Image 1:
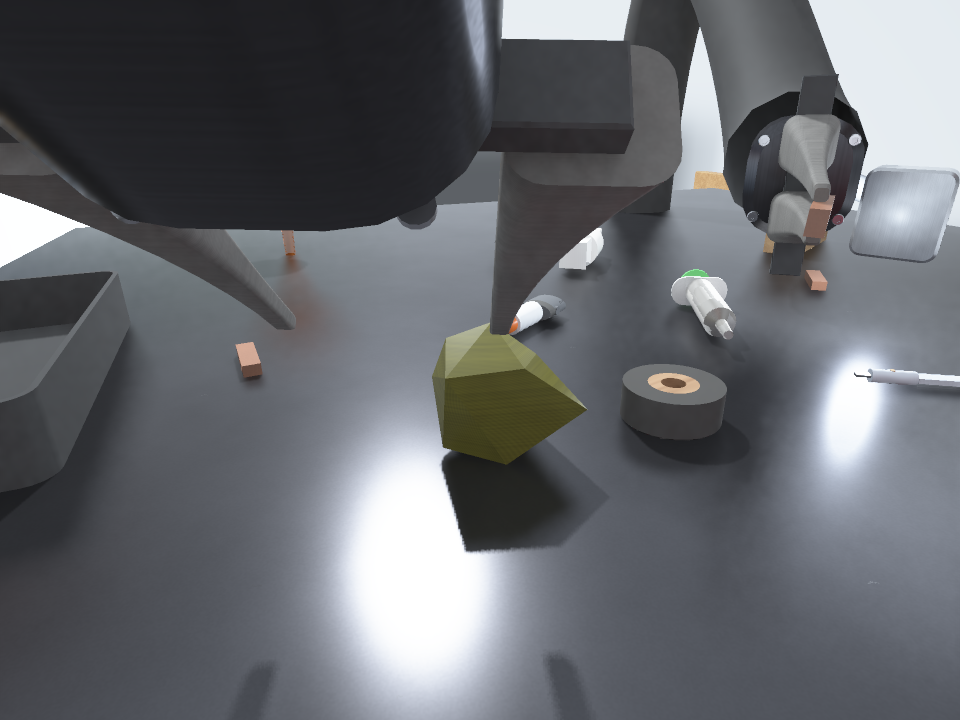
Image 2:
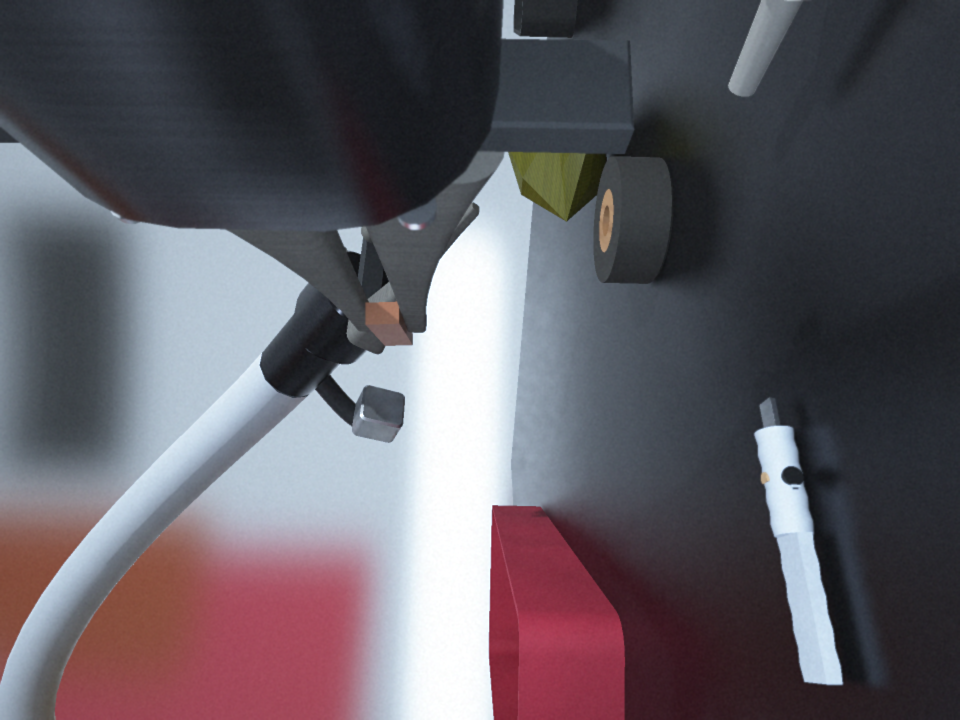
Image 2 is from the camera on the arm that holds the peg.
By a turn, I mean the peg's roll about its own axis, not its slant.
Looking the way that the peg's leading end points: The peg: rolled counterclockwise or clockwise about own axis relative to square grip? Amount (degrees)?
counterclockwise, 3.1°

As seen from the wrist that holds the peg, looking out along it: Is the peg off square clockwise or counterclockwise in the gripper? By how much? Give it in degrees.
counterclockwise, 3.1°

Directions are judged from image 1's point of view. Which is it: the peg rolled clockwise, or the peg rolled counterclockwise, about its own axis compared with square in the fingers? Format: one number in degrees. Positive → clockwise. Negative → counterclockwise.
3.1
